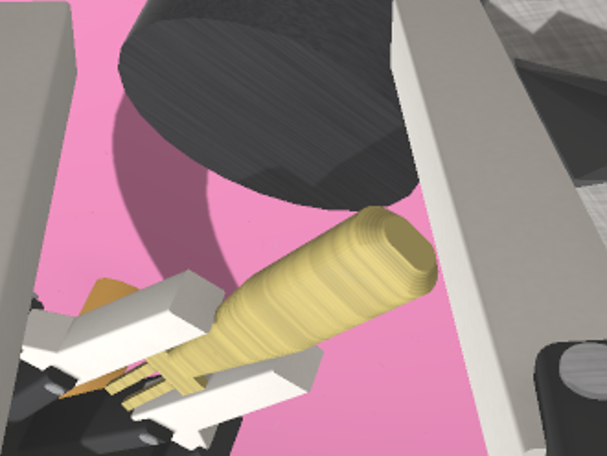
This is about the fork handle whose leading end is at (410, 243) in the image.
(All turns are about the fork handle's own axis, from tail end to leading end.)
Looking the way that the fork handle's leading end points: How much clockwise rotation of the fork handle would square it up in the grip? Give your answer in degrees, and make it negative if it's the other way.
16
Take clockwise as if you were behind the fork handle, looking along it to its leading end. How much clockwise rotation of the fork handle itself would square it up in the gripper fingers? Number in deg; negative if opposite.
16
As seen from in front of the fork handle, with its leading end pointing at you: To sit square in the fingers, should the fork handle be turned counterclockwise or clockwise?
counterclockwise
